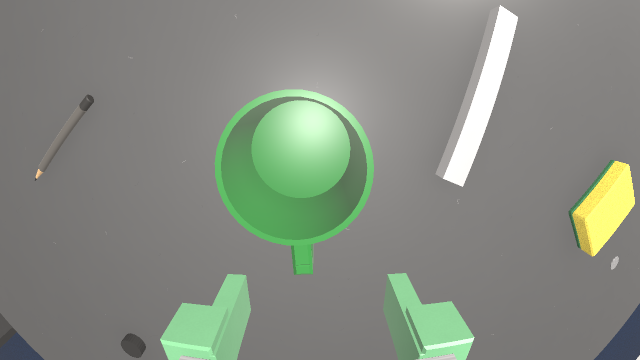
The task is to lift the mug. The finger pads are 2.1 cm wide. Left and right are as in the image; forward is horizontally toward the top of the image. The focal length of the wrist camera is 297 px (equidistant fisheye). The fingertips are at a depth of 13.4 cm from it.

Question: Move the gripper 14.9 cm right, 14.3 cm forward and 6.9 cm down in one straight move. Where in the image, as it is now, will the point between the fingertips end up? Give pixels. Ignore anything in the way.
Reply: [519, 42]

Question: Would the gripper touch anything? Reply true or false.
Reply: true

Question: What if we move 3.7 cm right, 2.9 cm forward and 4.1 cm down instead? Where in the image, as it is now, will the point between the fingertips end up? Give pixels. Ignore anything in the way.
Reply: [380, 207]

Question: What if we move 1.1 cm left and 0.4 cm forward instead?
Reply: [293, 288]
